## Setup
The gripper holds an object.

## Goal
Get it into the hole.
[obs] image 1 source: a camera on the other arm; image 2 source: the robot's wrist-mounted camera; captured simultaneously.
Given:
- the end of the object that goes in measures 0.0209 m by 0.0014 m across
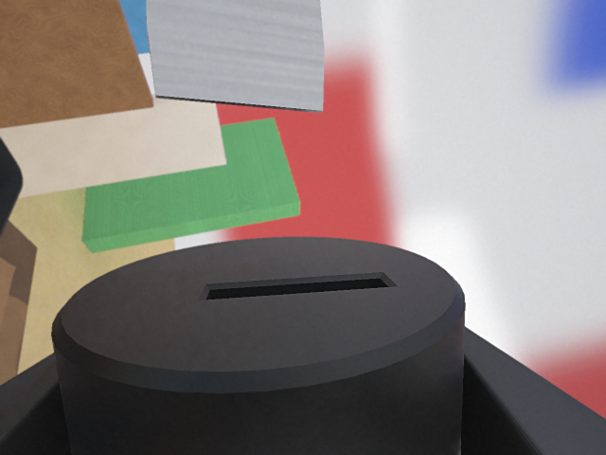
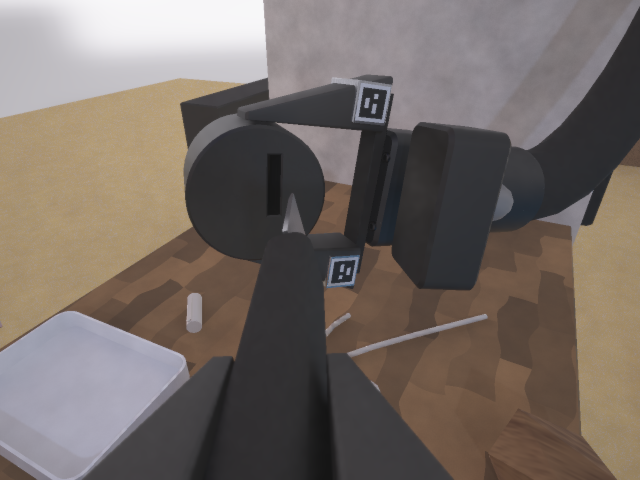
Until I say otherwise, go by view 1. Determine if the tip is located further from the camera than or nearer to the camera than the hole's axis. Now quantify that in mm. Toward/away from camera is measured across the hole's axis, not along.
4 mm nearer

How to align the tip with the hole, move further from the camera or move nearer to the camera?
further

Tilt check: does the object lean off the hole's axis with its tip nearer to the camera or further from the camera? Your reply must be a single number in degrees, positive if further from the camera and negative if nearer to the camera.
-17

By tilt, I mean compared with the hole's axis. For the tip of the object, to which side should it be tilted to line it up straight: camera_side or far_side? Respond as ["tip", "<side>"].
["tip", "far_side"]

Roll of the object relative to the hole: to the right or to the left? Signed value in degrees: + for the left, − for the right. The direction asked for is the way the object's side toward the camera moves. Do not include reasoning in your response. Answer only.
-17

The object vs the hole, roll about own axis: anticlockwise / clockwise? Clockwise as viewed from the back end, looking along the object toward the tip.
anticlockwise

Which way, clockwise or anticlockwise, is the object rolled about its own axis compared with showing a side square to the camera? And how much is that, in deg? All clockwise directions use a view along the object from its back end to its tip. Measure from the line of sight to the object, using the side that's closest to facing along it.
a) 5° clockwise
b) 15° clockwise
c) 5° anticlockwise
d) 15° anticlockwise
d

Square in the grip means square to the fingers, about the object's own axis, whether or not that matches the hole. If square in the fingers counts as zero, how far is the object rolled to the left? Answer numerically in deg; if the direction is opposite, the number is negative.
-13
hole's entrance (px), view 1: (297, 285)
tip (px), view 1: (245, 104)
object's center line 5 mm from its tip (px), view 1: (242, 64)
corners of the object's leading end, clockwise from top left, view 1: (157, 95), (321, 110), (319, 112), (157, 98)
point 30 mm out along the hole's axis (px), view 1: (286, 52)
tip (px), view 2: (299, 218)
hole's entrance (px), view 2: (274, 186)
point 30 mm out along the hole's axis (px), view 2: (293, 211)
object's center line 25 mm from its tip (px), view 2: (297, 248)
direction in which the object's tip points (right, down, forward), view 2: [0.01, -0.39, 0.92]
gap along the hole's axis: 24 mm
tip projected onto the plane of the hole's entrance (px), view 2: (284, 198)
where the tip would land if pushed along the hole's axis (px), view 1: (258, 298)

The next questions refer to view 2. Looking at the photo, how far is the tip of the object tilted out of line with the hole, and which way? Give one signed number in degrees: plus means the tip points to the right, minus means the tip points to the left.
17°

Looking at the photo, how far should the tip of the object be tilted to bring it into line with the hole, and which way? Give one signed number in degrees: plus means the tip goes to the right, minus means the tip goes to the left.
-17°
